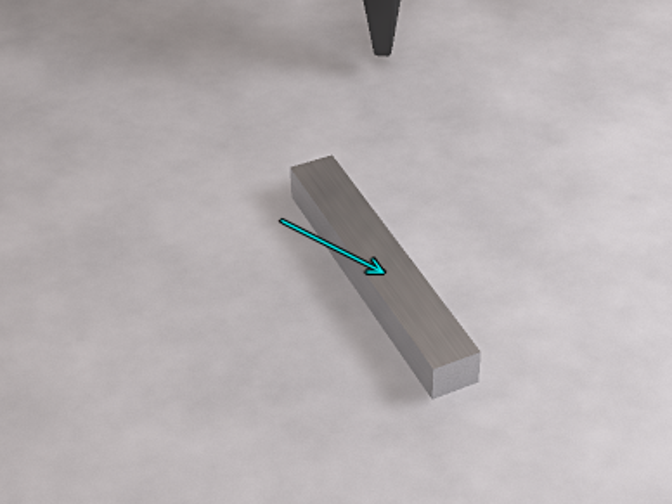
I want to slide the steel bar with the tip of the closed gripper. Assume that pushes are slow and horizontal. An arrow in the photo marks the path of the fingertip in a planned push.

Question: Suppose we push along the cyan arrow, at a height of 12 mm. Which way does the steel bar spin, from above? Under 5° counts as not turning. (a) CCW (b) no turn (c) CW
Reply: c
